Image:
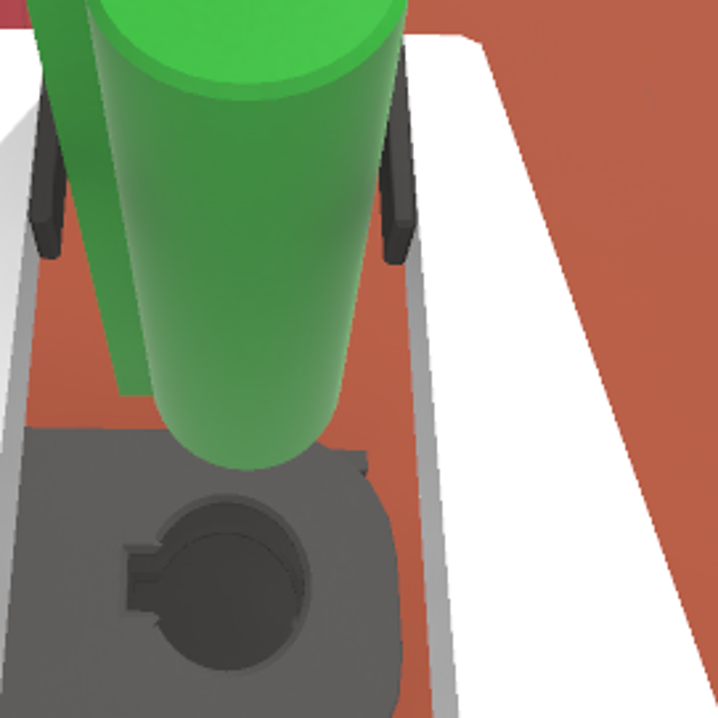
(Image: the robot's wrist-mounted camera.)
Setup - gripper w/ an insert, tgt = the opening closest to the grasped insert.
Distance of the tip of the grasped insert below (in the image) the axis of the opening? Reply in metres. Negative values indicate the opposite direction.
-0.0080
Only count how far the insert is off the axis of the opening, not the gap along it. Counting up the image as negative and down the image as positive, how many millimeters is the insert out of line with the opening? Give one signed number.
-8.0 mm
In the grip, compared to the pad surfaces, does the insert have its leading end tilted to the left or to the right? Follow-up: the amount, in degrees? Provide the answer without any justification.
1 deg right
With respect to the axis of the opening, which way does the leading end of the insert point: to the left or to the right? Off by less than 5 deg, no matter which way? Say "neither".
neither
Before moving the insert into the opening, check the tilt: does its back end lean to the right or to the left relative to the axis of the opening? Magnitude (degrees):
1 deg left
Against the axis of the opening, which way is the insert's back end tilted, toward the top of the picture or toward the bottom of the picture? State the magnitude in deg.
1 deg up
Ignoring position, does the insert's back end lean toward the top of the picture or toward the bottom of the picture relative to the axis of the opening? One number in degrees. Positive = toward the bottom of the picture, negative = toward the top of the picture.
-1
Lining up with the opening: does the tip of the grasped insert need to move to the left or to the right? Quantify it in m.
0.0016 m left
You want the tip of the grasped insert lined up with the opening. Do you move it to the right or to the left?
Left
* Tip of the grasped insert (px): (245, 374)
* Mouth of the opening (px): (226, 582)
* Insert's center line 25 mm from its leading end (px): (245, 284)
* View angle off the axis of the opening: 10 deg
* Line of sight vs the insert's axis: 19 deg
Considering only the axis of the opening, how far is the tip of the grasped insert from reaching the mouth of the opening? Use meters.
Can't tell exactly when looking along the axis: roughly 0.0670 to 0.0900 m. A look from the side would help.
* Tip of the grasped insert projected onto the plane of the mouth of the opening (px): (236, 524)
